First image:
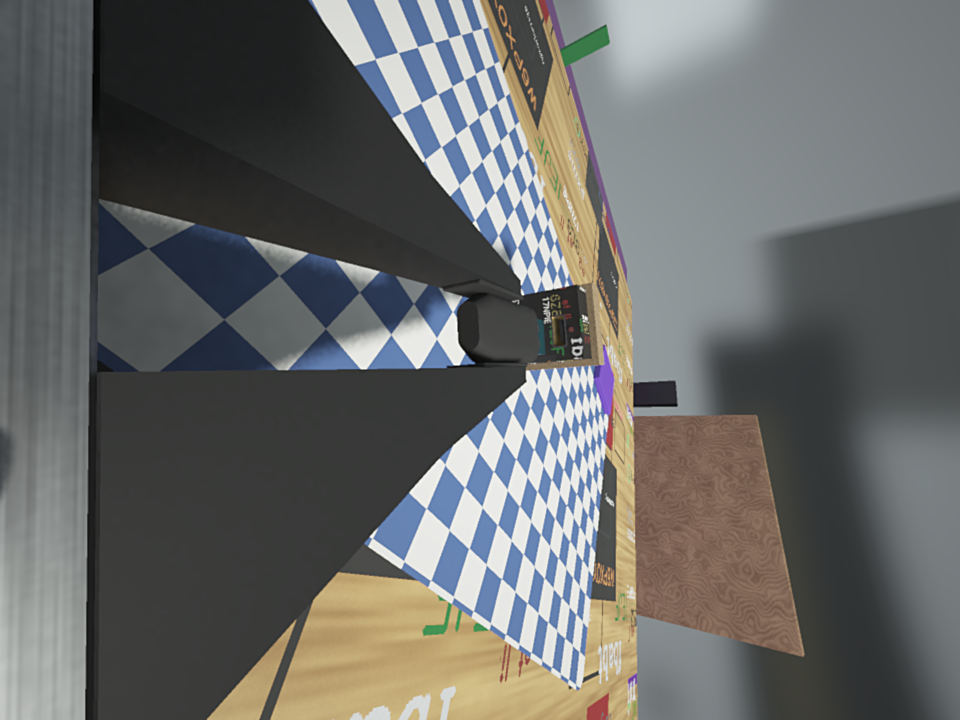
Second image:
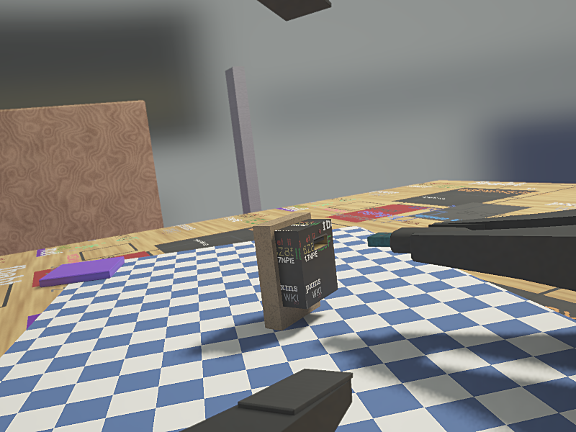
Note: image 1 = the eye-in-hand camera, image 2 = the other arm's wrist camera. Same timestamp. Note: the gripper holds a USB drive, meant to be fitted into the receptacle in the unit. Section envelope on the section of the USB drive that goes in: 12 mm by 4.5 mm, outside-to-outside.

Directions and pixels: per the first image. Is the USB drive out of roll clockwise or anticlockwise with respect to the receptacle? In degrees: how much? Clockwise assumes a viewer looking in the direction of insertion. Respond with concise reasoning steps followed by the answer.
Across its tip, its midline runs from x=537, y=320 to x=539, y=354
Matched to the receptacle, that would run from x=537, y=321 to x=540, y=354
So it's rolled about 1° clockwise
Answer: 1 deg clockwise
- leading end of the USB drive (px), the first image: x=538, y=337
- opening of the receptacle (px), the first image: x=558, y=331
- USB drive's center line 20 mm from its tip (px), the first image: x=513, y=333
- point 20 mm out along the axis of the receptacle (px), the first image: x=541, y=326
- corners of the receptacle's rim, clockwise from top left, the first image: x=551, y=317, x=563, y=315, x=566, y=345, x=554, y=346
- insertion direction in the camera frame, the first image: [0.51, 0.02, 0.86]
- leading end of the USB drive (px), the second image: x=372, y=239
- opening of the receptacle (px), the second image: x=320, y=242
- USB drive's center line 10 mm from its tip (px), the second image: x=393, y=239
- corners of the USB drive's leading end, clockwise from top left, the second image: x=366, y=237, x=377, y=232, x=378, y=241, x=367, y=246
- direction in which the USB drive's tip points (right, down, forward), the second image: [-0.82, 0.01, 0.57]
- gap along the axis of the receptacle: 25.4 mm
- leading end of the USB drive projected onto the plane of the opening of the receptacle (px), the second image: x=325, y=238
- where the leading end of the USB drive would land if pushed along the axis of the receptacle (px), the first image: x=561, y=341
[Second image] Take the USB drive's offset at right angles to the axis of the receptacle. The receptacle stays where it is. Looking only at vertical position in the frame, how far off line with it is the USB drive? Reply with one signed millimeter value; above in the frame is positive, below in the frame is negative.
+1.9 mm
